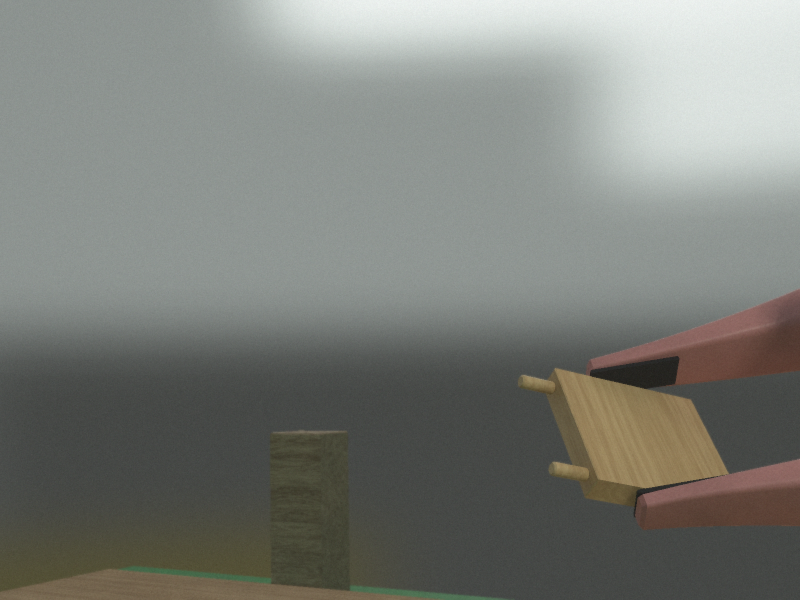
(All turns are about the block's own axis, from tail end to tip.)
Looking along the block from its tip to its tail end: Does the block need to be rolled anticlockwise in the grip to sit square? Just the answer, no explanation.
No
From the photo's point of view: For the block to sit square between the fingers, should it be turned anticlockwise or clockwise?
Clockwise
